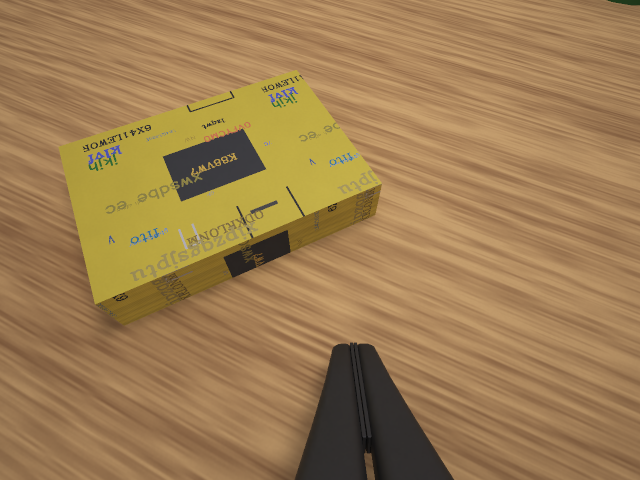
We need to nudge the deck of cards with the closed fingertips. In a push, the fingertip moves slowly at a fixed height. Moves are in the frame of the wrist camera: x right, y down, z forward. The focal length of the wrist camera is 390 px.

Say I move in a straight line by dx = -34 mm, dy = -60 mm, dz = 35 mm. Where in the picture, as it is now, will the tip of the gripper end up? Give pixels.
(255, 166)

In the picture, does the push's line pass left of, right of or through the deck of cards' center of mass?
Right of it

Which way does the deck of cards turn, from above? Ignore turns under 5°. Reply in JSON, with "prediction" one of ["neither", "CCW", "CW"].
{"prediction": "CCW"}

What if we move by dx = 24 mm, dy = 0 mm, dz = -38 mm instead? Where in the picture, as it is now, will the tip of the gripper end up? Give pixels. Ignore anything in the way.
(495, 405)
